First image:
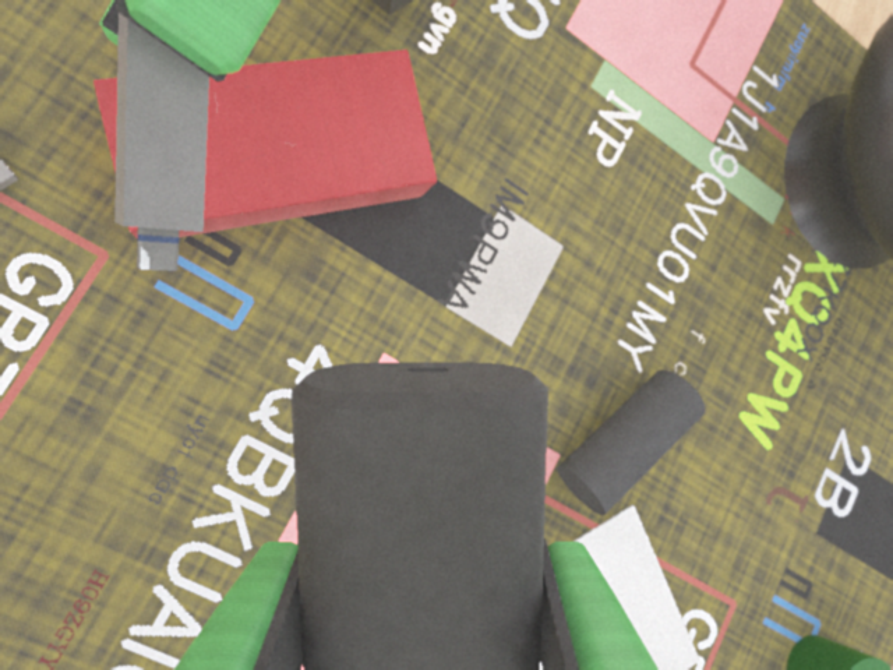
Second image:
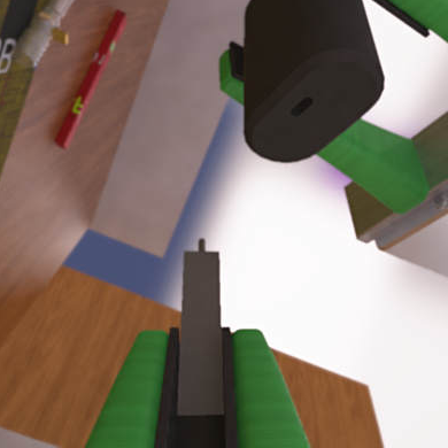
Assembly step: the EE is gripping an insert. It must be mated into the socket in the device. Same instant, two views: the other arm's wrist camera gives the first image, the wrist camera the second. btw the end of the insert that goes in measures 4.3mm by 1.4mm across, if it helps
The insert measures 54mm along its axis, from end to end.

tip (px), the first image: [157, 269]
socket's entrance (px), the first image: [427, 369]
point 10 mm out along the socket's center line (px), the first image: [427, 285]
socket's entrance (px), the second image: [301, 106]
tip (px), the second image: [202, 245]
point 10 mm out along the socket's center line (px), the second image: [306, 147]
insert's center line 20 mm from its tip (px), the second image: [201, 336]
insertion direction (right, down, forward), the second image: [0.04, -0.74, 0.68]
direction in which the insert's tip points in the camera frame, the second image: [-0.02, -0.67, 0.74]
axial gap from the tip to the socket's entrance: 12 mm
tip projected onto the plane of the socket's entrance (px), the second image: [205, 198]
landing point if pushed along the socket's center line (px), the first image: [165, 370]

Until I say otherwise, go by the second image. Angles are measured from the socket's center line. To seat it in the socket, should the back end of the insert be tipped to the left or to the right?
left

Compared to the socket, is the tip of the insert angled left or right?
Left.

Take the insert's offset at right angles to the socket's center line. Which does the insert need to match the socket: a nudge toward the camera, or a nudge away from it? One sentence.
It needs a nudge toward the camera.

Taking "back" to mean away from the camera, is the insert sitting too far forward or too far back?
too far back

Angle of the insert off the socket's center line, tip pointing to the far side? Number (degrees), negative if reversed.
+5

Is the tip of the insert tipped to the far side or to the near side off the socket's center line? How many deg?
5° to the far side

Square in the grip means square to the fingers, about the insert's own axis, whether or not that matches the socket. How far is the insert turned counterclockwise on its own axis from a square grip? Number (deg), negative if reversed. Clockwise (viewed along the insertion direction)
-2

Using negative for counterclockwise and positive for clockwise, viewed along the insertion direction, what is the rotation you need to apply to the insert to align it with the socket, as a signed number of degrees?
+34°

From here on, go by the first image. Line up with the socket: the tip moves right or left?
right

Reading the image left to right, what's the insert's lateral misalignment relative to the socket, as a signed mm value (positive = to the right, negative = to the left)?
-30 mm
